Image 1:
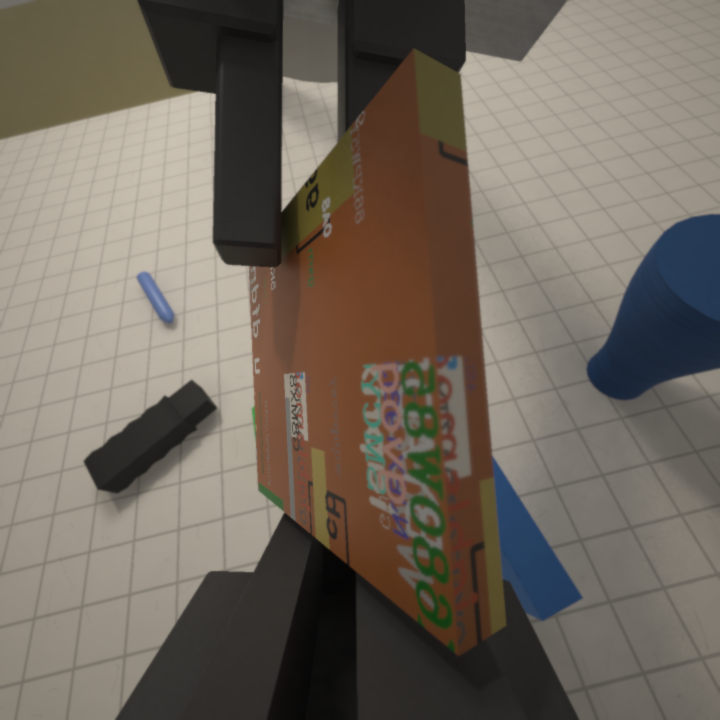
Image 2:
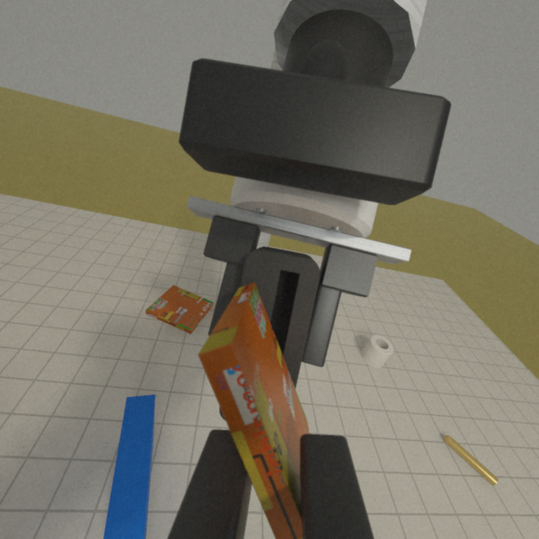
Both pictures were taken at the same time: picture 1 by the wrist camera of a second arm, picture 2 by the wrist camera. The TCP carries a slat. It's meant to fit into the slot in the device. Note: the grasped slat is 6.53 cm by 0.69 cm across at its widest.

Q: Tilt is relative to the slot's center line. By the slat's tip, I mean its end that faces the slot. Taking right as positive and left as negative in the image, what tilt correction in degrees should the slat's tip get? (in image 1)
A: -3°
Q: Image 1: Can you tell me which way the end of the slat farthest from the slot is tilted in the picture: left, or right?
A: Left
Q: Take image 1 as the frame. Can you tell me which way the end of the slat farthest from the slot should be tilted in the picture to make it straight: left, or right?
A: Right
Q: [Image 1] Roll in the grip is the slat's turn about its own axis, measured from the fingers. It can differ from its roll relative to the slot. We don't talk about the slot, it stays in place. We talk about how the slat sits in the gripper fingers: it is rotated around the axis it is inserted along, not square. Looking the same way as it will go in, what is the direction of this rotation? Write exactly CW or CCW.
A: CCW
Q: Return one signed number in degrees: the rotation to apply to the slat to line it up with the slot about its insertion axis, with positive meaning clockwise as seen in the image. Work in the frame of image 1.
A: 31
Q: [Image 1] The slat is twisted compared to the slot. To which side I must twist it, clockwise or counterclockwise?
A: Clockwise
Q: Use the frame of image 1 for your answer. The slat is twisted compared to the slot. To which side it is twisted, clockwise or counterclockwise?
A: Counterclockwise
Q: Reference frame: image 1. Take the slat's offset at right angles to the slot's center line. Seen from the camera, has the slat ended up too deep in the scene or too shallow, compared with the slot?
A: Too deep
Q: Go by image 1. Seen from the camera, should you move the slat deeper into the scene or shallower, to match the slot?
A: Shallower
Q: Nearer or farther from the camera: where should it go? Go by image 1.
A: nearer
